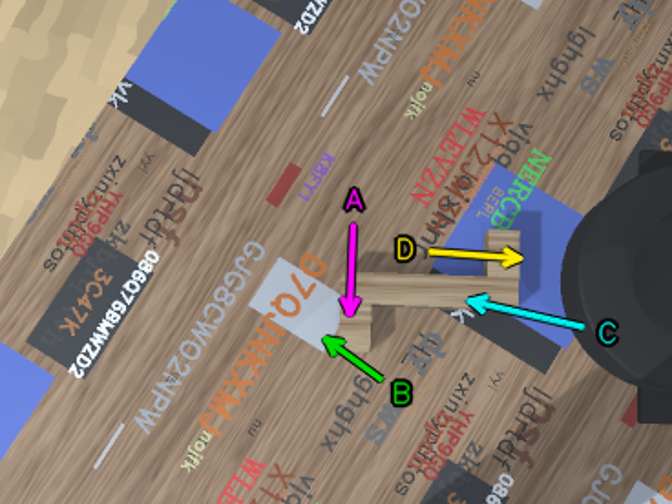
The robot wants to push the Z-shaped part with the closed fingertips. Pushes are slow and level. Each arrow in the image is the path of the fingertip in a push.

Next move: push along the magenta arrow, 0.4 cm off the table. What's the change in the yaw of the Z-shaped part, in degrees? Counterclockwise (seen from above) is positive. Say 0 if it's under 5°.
25

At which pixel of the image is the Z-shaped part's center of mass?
[428, 291]

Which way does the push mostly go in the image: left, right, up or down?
down

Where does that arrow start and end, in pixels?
From [353, 225] to [349, 313]
